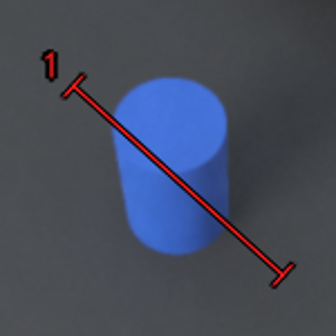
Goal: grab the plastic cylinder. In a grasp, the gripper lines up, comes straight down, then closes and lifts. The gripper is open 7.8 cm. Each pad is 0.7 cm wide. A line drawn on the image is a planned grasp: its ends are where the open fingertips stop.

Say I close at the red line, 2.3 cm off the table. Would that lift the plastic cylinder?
Yes.
